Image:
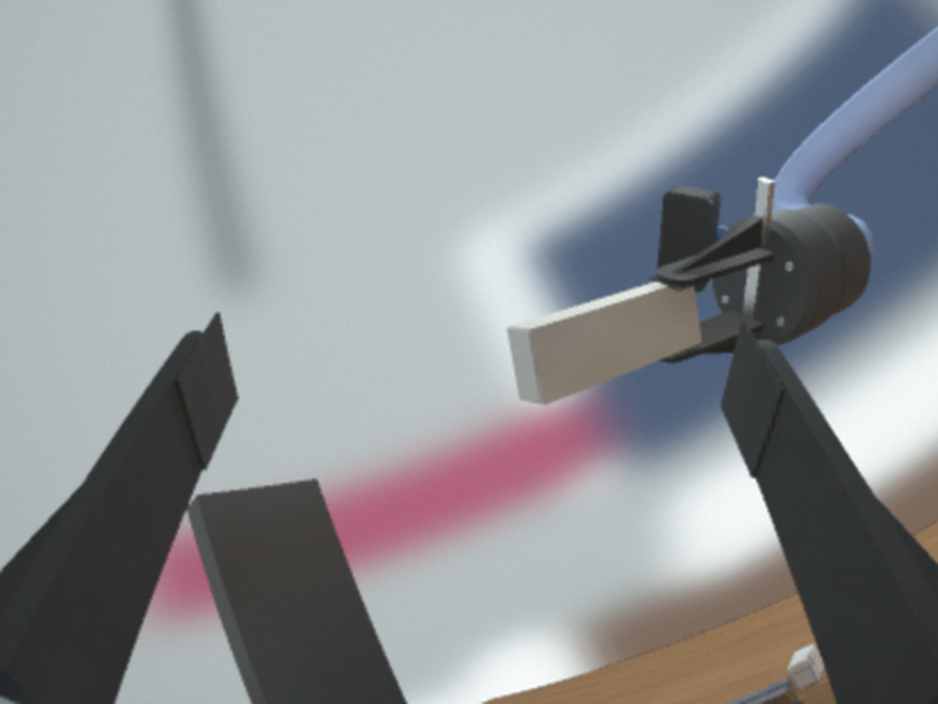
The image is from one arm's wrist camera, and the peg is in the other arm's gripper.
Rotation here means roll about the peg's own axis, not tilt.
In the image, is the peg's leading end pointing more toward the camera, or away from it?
Toward
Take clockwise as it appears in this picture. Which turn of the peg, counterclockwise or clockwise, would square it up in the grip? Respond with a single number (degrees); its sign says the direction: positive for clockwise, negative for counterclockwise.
19
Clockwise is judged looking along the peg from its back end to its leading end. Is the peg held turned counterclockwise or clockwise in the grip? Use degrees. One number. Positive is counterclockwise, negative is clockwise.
-19
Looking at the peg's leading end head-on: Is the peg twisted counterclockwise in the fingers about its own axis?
Yes
